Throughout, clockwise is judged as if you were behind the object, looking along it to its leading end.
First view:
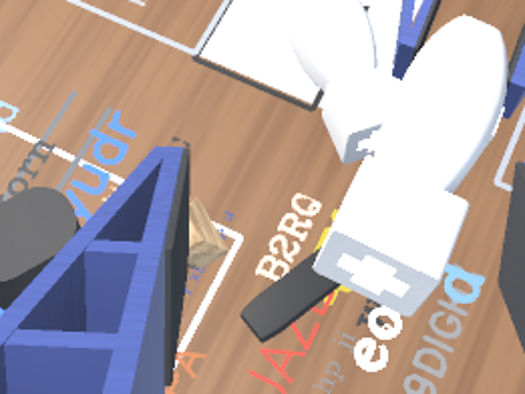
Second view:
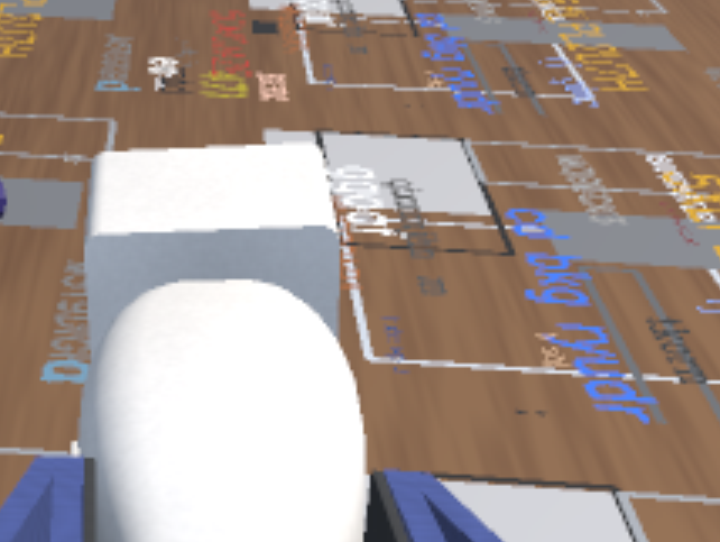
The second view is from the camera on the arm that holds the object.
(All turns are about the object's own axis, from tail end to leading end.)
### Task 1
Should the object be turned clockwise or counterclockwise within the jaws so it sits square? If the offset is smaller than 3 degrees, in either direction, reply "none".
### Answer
clockwise
